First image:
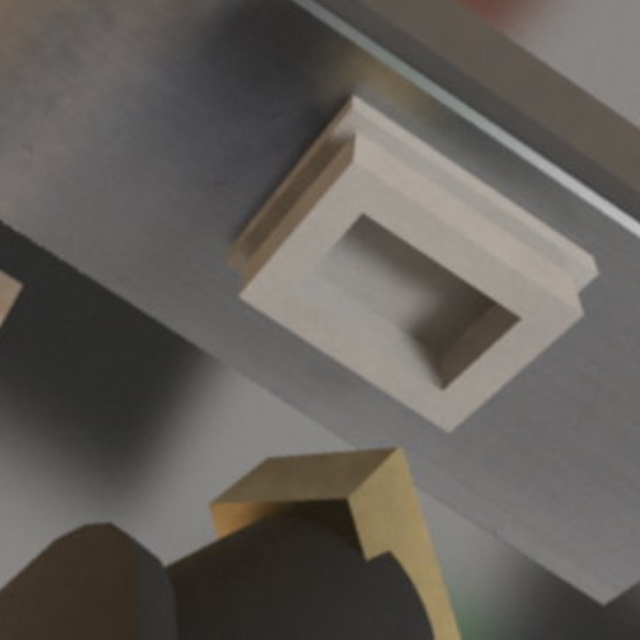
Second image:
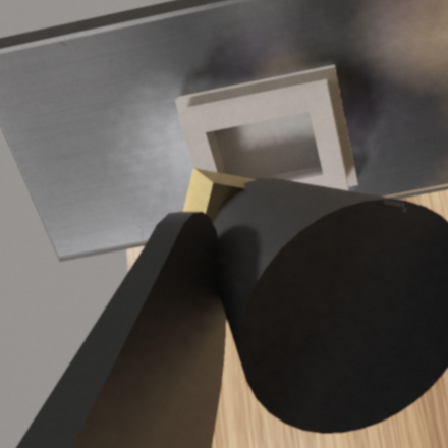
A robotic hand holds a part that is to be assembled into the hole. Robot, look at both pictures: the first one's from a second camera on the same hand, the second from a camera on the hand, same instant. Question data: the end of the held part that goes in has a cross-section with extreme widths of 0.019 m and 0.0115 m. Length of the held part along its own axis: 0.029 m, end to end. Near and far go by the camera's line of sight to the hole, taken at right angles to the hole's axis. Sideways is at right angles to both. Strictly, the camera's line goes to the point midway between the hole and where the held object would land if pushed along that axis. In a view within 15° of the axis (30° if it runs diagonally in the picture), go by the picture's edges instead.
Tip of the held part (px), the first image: (373, 574)
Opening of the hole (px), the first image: (404, 305)
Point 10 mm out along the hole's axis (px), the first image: (405, 367)
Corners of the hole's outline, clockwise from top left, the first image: (362, 212), (522, 318), (442, 391), (291, 292)
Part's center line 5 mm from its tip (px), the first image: (343, 612)
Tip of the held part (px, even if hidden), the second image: (251, 220)
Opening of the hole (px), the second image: (265, 154)
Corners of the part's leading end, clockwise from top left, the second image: (194, 169), (318, 192), (299, 264), (174, 253)
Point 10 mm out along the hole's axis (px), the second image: (258, 170)
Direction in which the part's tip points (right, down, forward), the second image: [-0.49, -0.21, 0.85]
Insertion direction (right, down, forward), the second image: [-0.01, -0.34, 0.94]
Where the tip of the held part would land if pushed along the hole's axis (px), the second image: (275, 147)
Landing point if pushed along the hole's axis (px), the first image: (380, 299)
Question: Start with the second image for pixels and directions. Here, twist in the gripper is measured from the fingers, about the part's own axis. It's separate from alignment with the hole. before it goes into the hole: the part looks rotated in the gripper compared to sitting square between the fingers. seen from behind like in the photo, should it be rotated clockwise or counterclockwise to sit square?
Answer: counterclockwise
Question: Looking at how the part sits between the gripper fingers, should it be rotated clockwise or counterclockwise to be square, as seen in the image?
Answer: Counterclockwise
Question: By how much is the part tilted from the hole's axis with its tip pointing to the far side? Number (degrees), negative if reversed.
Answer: 17
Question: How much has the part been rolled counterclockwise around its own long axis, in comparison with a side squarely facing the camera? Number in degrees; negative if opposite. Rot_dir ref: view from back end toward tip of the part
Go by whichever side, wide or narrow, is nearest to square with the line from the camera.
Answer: 28
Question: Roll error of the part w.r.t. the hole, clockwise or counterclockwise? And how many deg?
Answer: Clockwise, 30°
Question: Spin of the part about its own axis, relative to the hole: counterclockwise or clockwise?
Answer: Clockwise
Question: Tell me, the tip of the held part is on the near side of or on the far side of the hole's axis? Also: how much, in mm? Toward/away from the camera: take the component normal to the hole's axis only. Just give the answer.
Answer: Near side, 2.1 mm
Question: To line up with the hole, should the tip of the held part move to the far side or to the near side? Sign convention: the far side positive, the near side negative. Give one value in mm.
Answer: 2.1
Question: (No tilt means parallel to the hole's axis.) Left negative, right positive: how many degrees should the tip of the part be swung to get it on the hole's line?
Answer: 25°
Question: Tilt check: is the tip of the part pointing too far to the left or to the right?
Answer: left
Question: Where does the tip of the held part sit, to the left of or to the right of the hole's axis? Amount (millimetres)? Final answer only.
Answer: Right, 1.5 mm
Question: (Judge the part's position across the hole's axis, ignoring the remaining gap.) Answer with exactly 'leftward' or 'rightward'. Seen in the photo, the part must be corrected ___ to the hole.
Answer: leftward
